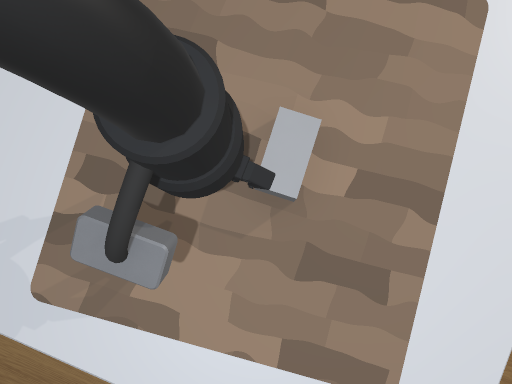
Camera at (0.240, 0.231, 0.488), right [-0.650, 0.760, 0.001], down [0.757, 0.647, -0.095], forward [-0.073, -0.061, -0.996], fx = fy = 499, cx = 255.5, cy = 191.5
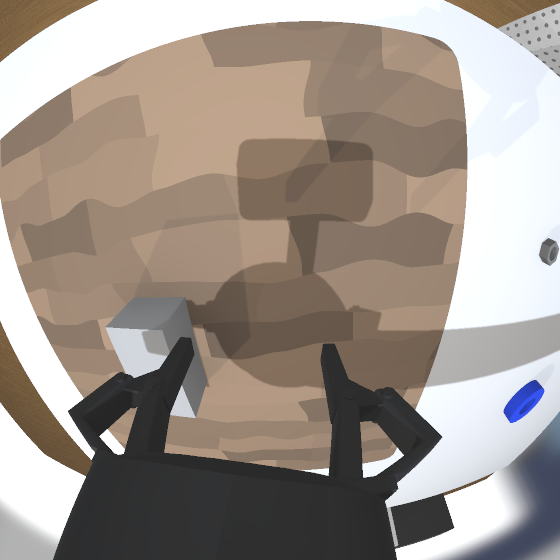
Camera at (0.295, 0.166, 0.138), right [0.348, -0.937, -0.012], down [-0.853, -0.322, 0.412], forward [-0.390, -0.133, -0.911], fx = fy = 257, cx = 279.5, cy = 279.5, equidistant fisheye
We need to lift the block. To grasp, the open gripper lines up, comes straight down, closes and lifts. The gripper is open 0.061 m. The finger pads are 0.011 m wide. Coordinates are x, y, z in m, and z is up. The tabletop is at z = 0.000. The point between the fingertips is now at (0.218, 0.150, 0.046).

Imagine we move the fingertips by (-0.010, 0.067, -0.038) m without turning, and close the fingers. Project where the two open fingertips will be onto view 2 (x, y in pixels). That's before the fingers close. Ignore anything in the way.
(115, 285) and (200, 289)

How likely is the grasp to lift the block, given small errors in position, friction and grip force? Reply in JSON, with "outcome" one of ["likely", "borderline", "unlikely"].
{"outcome": "unlikely"}

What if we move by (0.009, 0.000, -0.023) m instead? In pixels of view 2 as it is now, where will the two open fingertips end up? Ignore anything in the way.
(208, 307) and (323, 311)

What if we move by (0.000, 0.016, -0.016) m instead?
(174, 317) and (289, 323)

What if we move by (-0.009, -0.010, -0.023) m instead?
(218, 337) and (325, 341)

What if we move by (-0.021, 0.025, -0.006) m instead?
(149, 351) and (258, 361)

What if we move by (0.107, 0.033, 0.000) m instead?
(181, 85) and (353, 84)

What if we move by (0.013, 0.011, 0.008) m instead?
(167, 328) and (311, 336)

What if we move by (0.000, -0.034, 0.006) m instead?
(258, 376) and (382, 375)
